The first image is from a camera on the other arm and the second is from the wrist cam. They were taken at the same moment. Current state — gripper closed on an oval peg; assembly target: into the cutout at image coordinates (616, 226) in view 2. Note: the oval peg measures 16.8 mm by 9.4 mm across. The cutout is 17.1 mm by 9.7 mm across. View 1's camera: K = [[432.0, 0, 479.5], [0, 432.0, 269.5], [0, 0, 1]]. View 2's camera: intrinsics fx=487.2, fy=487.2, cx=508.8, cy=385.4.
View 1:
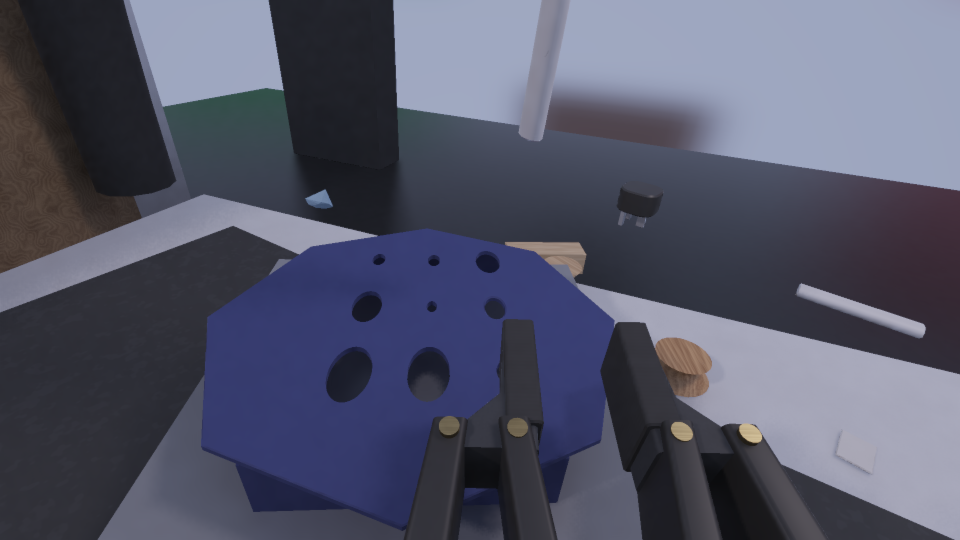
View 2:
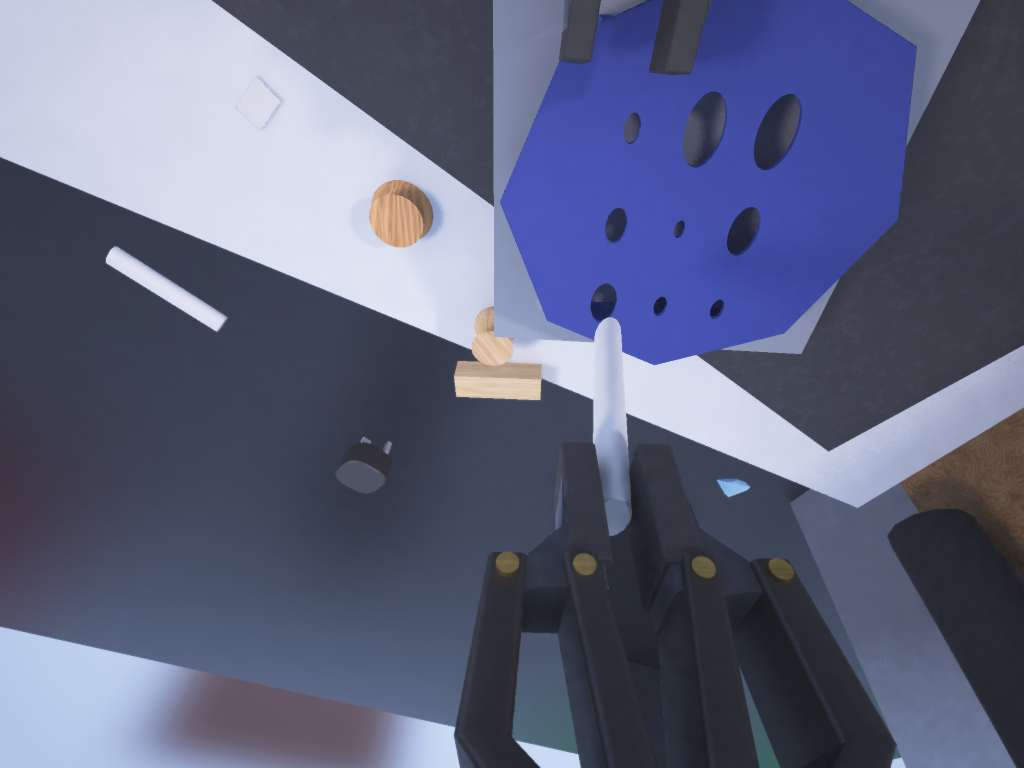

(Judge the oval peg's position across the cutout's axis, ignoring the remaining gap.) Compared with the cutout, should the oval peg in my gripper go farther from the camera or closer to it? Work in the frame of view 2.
It should go closer to the camera.
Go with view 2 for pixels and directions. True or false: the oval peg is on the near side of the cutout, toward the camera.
False
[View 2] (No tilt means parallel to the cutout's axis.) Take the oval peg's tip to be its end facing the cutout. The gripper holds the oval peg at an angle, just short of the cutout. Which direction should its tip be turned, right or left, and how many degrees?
Left, 4 degrees
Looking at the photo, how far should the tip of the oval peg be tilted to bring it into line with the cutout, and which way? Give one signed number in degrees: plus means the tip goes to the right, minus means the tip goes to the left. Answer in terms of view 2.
-4°
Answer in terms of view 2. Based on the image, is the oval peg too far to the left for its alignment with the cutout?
Yes
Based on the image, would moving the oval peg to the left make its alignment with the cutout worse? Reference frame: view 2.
Yes
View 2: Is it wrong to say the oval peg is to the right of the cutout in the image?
Yes
